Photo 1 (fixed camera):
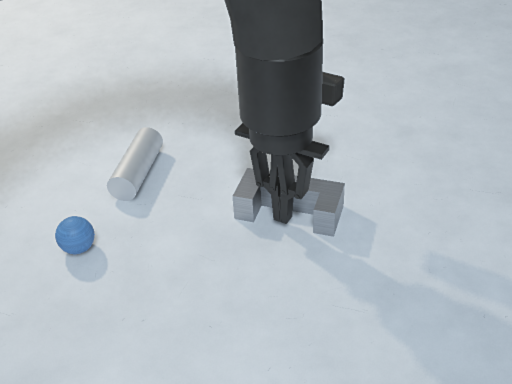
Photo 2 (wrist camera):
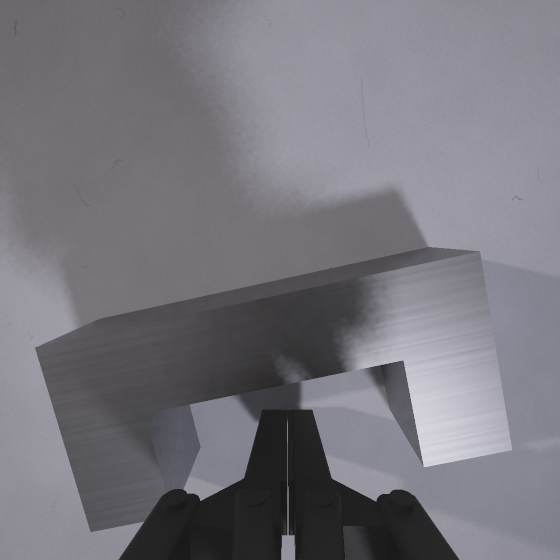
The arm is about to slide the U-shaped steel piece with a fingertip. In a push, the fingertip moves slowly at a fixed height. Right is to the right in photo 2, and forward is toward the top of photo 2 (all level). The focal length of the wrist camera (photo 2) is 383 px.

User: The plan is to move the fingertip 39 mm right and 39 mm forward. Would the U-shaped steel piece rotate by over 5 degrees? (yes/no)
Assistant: yes
